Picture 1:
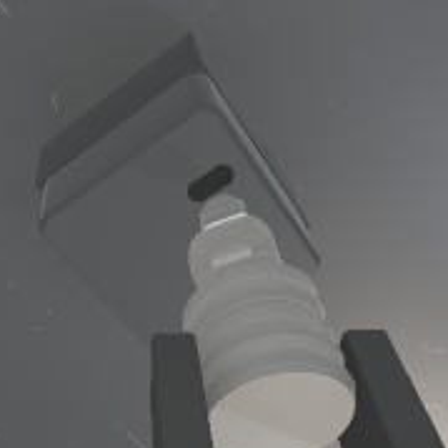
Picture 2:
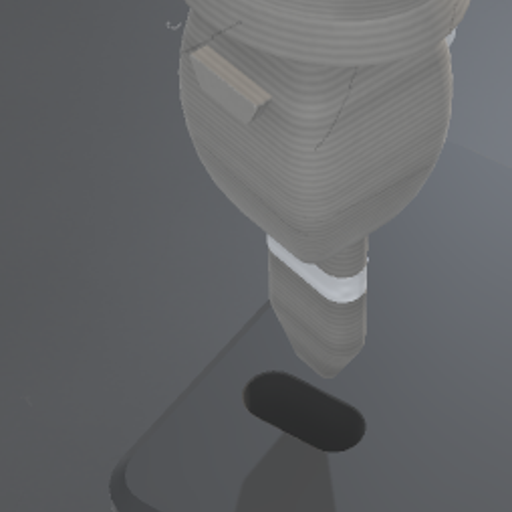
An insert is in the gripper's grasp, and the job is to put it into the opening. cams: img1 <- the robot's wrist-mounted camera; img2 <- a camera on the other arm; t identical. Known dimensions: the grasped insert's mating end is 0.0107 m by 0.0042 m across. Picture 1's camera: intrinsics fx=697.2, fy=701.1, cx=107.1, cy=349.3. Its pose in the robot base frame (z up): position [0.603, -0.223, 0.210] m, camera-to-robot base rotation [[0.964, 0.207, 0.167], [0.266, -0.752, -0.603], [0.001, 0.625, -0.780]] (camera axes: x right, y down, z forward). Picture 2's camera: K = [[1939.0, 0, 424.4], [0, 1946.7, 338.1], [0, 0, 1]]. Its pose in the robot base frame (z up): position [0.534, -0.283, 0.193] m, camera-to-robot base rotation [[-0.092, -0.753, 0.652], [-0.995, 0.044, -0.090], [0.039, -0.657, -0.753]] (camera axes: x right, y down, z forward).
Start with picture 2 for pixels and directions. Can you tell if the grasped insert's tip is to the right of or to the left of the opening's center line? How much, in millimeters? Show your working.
Tip at [317, 361], opening at [303, 411]
Gap along the axis ≈ 4.7 mm
Pushed straight in, it lands at [317, 393]
Its miss has a component of 14.0 px to the right
Scale that way ≈ 10.82 px/mm
Offset = 14.0 / 10.82 = 1.3 mm
=> 1.3 mm right
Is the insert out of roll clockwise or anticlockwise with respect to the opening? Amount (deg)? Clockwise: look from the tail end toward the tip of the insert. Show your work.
Across its tip, its midline runs from [309, 366] to [325, 355]
Matched to the opening, that would run from [311, 367] to [323, 354]
So it's rolled about 15° clockwise
=> 15 deg clockwise
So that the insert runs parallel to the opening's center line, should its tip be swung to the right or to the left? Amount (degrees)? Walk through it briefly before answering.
Tip at [317, 361]
30 mm back along its center line: [316, 115]
If it were straight, that would be at [316, 115]
The difference has a component of 0.0 px to the left
At about 12.6 px/mm, that's 0.0 / 12.6 = 0.0 mm
Its tail end leans asin(0.0 / 30) = 0° that way
=> 0 deg
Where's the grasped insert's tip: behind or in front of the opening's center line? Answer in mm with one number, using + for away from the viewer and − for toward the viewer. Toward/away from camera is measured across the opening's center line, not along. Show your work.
Picture 2: tip at [317, 361], opening at [303, 411]
Picture 1: tip at [218, 199], opening at [210, 183]
Let g be the gap along the axis, d the offset away from picture 2's camera, and s the offset to the right in picture 2
s ≈ 1.3 mm
In picture 2 it looks 4.5 mm out along the axis: 0.63 g + 0.78 d = 4.5
In picture 1 it looks 0.8 mm across the axis (right is positive): 0.8 d - 0.6 s = 0.8
Solving: g = 4.7 mm, d = 2.0 mm
=> 2.0
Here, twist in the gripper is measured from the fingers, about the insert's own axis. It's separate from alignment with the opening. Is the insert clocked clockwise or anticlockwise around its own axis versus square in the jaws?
Anticlockwise
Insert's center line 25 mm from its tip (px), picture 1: [233, 254]
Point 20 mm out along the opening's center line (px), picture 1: [221, 224]
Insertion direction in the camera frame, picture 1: [0.00, -0.63, 0.78]
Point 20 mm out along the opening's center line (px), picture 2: [301, 261]
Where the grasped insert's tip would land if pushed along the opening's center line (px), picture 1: [216, 190]
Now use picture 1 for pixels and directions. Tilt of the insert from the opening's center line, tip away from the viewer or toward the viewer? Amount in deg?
0 deg
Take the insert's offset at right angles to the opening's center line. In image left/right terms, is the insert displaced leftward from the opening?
No
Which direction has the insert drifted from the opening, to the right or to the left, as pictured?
It has drifted to the right.
